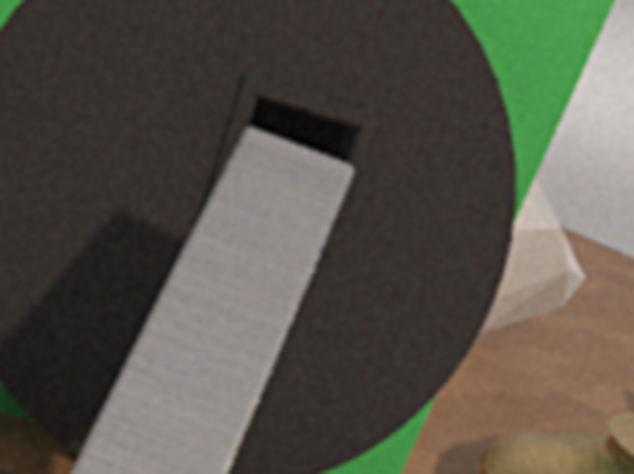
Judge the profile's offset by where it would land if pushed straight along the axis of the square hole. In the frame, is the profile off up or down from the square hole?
up
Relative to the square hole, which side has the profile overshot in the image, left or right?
Left
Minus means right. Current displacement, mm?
1.6 mm
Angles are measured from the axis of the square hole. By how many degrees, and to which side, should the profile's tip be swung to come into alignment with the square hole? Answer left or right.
15.3 degrees, left
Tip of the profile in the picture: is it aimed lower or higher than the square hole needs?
higher
